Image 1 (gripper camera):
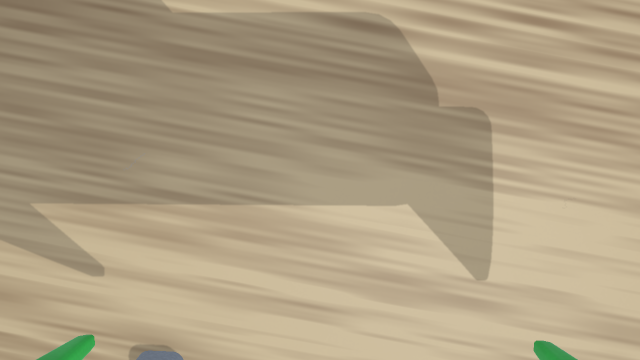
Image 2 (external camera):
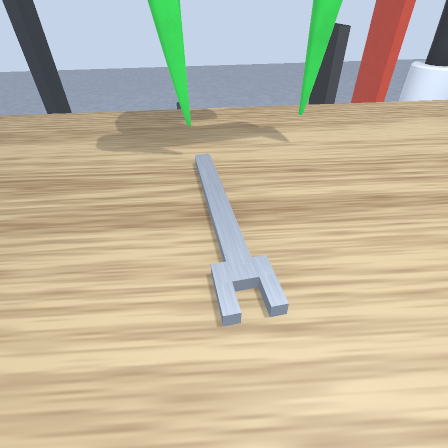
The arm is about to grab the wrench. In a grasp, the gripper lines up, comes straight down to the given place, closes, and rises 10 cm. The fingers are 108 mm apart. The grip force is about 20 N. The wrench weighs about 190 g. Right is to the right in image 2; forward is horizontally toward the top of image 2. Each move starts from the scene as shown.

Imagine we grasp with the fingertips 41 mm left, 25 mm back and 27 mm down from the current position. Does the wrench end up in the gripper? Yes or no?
No

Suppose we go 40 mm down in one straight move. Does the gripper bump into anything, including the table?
Yes

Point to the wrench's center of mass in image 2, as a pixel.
(222, 217)

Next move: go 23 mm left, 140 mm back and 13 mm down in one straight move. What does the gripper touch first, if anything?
Nothing

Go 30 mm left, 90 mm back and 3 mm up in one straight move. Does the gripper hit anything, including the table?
No.

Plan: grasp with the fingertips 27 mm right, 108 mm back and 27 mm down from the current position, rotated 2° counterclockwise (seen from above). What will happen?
A finger hits the wrench on the way in.

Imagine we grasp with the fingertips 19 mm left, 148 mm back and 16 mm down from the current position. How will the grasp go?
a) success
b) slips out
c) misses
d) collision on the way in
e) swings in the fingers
c

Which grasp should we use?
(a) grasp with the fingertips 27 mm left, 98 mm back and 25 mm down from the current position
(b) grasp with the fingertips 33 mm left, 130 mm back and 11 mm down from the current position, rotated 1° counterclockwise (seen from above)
(a)

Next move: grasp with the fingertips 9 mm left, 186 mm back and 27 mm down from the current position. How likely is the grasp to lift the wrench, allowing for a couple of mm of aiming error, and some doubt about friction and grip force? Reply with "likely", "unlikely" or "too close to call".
likely

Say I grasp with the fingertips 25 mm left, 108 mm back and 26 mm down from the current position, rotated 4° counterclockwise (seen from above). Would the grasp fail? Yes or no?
No

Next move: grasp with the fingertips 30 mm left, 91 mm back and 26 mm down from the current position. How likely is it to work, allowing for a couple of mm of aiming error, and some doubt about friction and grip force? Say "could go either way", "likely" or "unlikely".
likely

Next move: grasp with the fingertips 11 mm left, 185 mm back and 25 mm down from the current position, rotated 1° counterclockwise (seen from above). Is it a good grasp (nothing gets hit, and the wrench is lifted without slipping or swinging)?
Yes

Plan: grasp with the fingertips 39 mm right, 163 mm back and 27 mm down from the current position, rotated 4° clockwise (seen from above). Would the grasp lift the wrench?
No.
